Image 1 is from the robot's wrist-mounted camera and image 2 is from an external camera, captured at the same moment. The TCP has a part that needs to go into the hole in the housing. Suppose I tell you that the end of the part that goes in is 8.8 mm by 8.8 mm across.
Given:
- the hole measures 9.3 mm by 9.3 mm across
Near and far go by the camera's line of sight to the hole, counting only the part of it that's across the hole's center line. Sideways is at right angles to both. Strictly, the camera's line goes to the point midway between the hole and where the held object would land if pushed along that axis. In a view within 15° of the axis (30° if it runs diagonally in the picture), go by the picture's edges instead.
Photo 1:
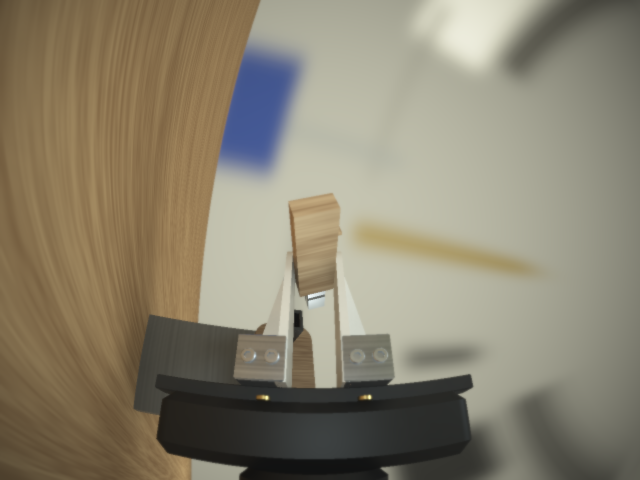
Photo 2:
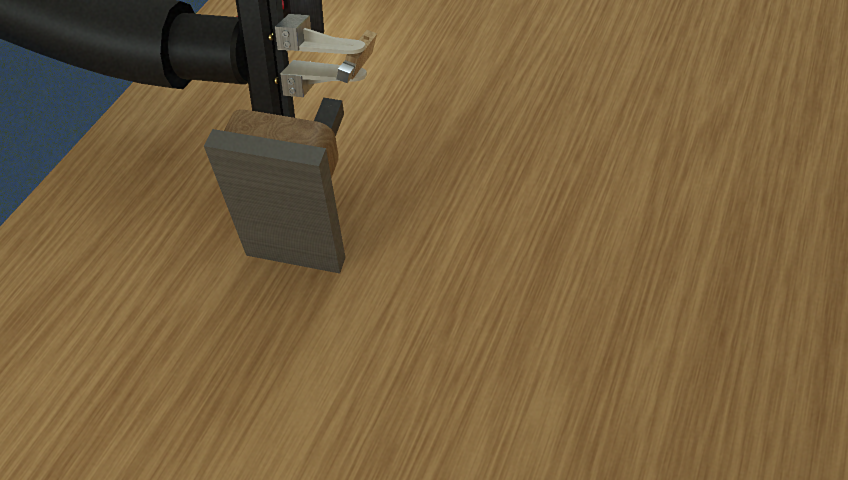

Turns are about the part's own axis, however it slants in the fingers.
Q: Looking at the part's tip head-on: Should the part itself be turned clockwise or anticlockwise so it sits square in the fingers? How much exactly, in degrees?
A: anticlockwise, 16°
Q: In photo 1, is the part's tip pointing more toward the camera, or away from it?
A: away
